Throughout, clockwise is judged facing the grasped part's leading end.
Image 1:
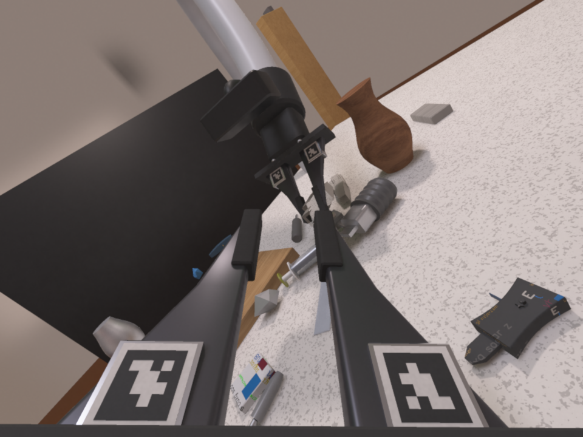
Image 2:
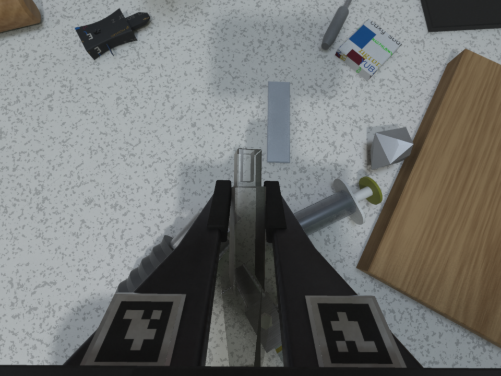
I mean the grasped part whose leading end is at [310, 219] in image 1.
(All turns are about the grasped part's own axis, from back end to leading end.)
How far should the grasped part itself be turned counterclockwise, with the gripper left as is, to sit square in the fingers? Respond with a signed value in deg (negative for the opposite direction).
-9.0

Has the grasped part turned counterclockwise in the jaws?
yes
